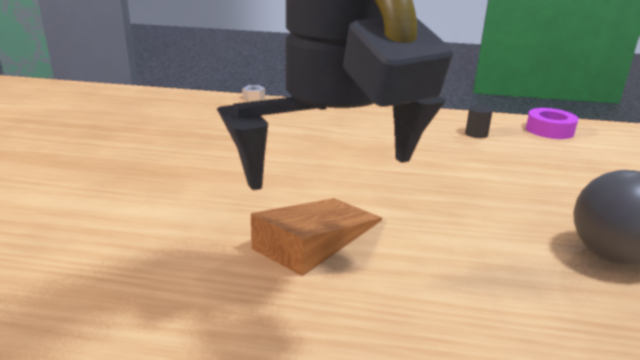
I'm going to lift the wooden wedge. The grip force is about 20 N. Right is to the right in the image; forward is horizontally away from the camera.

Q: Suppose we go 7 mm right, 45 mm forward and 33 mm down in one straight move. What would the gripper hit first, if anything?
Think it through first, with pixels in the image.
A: Path of the gripper's tip: [333, 173] to [340, 187]
Height above the table: 79 mm to 46 mm
Nothing is in the way.
Answer: Nothing
